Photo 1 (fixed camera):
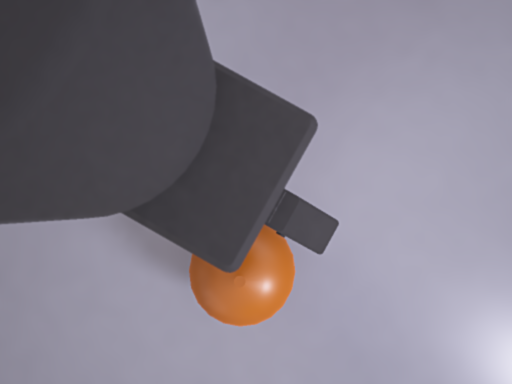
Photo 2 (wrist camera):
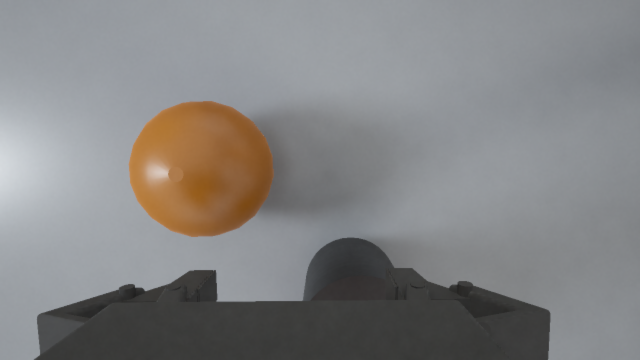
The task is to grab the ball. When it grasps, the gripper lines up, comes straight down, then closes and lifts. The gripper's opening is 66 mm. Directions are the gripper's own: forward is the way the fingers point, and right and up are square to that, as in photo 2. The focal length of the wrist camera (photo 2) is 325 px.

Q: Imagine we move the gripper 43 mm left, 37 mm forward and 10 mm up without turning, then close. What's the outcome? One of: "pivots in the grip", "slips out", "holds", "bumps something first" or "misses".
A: slips out

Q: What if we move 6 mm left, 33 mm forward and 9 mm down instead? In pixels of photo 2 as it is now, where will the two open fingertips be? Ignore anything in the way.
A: [227, 275] and [360, 273]

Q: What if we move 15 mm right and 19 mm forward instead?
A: [264, 266] and [411, 265]

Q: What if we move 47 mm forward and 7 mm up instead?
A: [245, 236] and [368, 234]
